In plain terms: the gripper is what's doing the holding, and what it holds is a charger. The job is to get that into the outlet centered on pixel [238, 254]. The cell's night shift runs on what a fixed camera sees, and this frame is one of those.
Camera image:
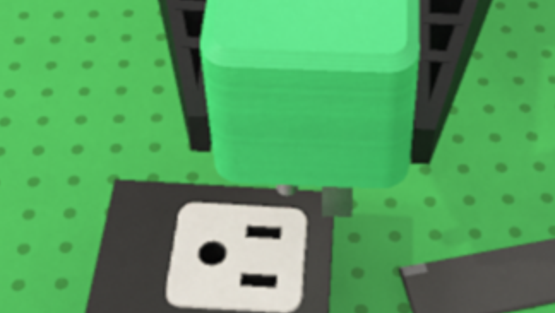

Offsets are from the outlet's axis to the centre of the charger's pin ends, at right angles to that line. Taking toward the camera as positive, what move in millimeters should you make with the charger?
3.1 mm
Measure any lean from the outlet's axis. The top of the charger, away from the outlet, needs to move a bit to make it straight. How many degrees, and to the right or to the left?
2° to the right
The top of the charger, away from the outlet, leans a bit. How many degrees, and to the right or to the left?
2° to the left
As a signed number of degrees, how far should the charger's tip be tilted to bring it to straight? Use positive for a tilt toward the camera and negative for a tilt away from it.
+3°
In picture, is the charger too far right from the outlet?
Yes
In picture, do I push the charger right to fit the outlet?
No
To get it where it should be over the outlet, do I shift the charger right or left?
left
